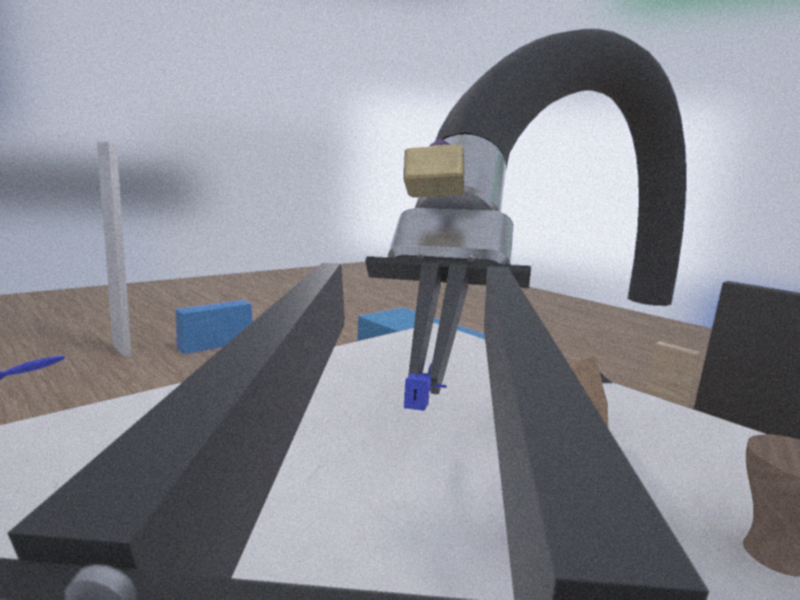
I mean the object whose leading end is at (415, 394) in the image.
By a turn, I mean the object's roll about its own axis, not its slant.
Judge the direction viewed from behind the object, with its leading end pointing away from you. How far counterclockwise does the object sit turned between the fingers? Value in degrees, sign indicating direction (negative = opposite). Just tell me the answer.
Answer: 0
